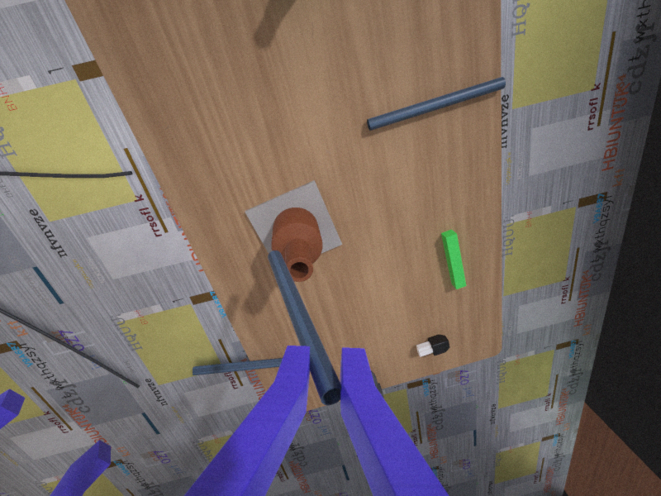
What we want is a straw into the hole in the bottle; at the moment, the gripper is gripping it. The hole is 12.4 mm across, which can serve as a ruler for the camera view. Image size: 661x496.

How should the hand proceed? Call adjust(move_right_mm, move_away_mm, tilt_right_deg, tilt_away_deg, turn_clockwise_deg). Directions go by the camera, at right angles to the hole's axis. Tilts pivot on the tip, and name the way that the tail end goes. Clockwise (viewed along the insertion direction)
adjust(15.7, 11.2, -12, -1, 0)

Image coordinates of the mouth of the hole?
(299, 270)

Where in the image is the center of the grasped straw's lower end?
(274, 256)

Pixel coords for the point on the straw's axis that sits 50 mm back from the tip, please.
(293, 301)

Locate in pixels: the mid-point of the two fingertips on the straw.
(325, 361)

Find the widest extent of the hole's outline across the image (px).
19 px

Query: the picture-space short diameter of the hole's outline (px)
16 px

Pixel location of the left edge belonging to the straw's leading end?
(267, 257)

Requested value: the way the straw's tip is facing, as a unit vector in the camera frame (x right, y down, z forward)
[-0.34, -0.44, 0.83]

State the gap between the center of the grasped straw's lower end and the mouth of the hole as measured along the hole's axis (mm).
1 mm

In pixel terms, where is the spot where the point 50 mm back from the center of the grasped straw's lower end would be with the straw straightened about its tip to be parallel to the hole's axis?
(271, 302)

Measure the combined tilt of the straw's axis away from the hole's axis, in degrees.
12°
